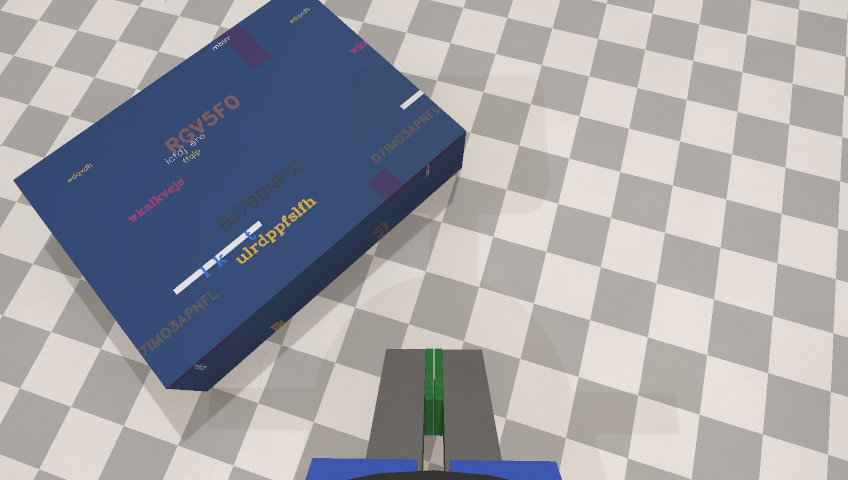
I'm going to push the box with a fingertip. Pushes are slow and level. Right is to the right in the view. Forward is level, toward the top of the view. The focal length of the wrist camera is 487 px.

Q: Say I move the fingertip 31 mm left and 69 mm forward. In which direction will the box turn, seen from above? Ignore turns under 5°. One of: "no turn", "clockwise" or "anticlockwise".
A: anticlockwise

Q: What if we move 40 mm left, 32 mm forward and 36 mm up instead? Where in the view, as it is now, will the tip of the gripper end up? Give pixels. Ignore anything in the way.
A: [276, 225]

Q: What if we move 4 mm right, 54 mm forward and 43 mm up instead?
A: [447, 131]

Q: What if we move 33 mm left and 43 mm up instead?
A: [285, 349]
